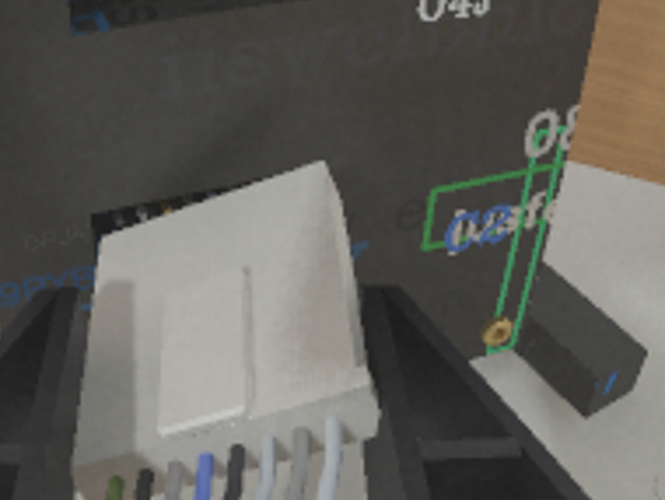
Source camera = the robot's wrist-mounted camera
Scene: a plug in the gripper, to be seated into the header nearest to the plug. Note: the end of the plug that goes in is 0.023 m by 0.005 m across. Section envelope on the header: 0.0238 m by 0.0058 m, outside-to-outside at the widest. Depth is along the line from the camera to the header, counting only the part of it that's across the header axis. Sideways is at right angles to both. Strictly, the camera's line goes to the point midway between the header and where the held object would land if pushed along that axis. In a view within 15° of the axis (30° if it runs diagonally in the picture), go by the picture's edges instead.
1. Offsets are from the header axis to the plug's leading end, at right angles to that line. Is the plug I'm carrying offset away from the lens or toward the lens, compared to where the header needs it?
It's offset toward the lens.

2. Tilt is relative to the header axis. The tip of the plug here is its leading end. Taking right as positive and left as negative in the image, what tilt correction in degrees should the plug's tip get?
-16°

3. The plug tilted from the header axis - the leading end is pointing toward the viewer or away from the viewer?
away

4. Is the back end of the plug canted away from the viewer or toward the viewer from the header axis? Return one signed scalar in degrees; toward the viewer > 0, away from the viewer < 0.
8

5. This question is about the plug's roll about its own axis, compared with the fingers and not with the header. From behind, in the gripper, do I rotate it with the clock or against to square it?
with

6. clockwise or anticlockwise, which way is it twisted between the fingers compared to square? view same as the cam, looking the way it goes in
anticlockwise

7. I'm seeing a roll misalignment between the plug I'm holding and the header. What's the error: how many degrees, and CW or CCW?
22° CCW

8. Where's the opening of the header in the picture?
(208, 213)

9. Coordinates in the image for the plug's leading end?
(219, 217)

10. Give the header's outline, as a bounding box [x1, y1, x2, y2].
[90, 167, 318, 259]

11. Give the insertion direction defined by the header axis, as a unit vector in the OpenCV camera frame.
[-0.29, -0.62, 0.73]

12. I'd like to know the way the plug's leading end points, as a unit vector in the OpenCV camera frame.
[0.03, -0.64, 0.77]

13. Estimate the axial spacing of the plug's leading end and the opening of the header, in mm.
3.6

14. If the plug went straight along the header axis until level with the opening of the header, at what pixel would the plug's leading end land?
(208, 196)
